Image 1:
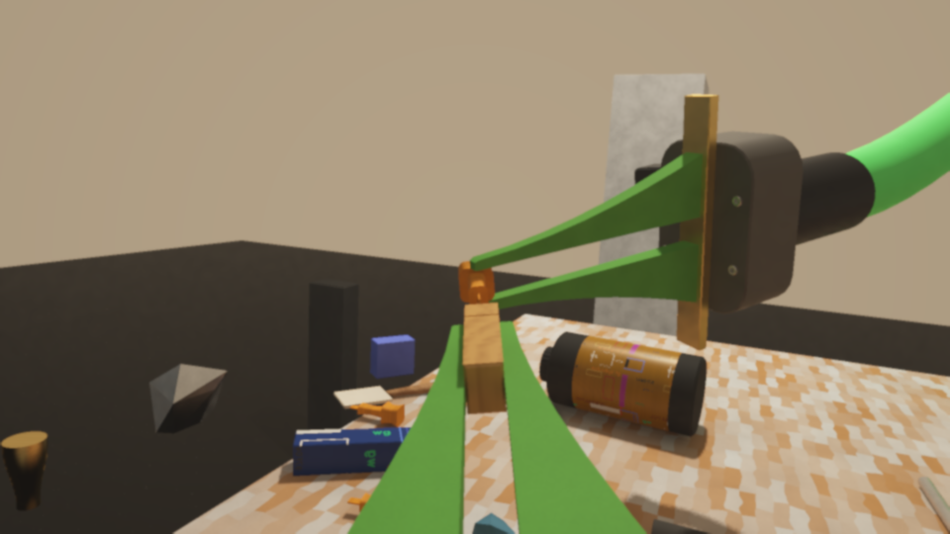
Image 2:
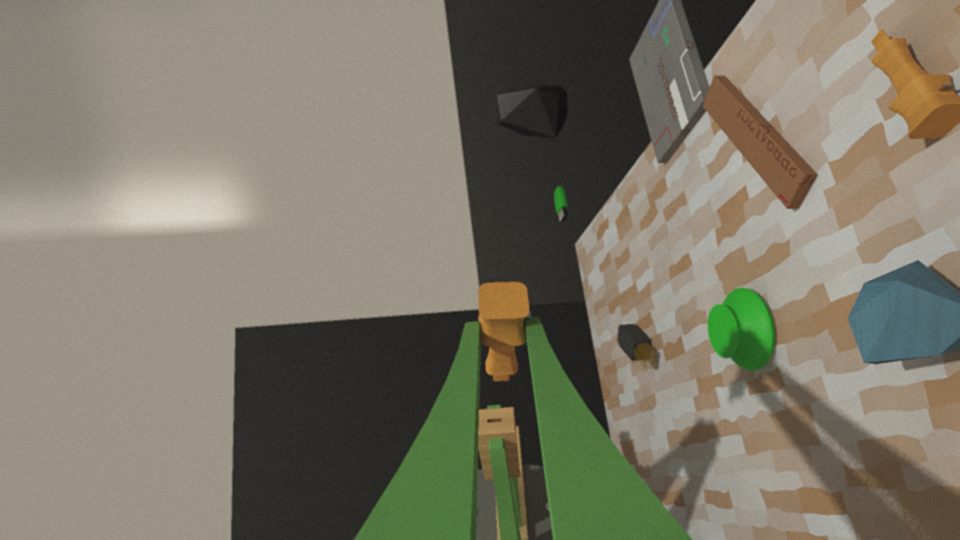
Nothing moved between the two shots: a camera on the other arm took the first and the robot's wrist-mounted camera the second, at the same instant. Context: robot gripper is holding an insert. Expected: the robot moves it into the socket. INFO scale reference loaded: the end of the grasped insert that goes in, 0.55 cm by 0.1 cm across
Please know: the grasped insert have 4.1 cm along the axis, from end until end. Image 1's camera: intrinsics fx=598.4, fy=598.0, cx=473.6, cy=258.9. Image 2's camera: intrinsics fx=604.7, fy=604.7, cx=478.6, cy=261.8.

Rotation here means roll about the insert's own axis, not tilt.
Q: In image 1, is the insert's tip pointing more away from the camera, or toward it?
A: Toward
